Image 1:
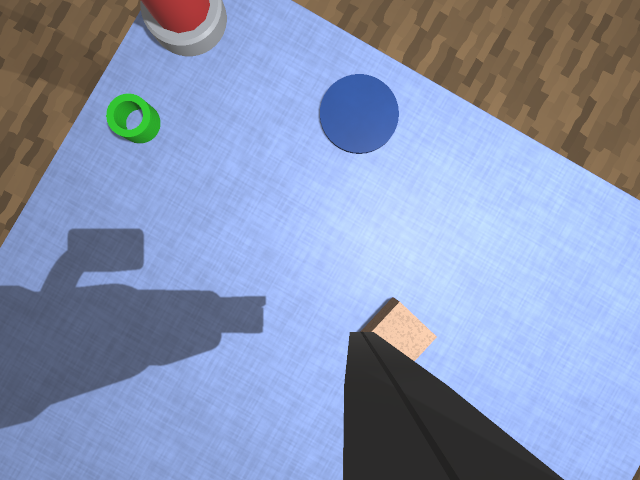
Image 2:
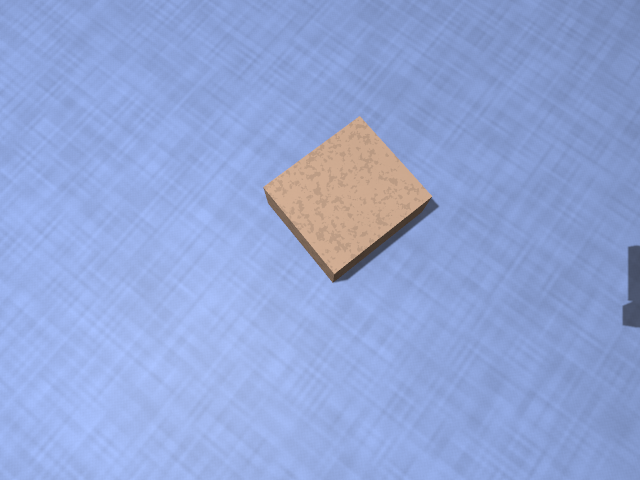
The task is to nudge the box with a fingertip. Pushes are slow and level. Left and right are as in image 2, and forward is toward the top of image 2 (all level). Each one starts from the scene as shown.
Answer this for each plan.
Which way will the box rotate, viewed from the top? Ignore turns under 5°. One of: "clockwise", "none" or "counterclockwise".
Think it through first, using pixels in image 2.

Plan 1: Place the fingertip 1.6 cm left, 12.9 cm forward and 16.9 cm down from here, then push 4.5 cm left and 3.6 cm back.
Center of mass: [346, 200]
Path: [419, 97] to [340, 156]
Looking along the push, its line passes 2.3 cm right of the center of mass.
Pushing on the right turns it counterclockwise.
Answer: counterclockwise

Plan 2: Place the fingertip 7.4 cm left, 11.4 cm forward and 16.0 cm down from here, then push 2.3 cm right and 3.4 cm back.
Center of mass: [346, 200]
Path: [315, 112] to [359, 172]
Looking along the push, its line passes 1.4 cm left of the center of mass.
Pushing on the left turns it clockwise.
Answer: clockwise

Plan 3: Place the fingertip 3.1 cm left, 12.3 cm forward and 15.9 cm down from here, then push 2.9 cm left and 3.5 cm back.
Center of mass: [346, 200]
Path: [395, 96] to [341, 156]
Looking along the push, its line passes 1.7 cm right of the center of mass.
Pushing on the right turns it counterclockwise.
Answer: counterclockwise
